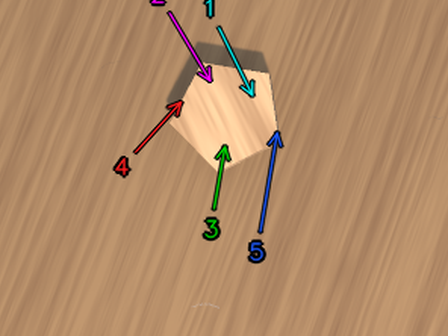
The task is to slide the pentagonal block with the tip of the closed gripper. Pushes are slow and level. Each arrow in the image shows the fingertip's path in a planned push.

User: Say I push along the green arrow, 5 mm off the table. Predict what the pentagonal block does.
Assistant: It slides along with almost no turn.
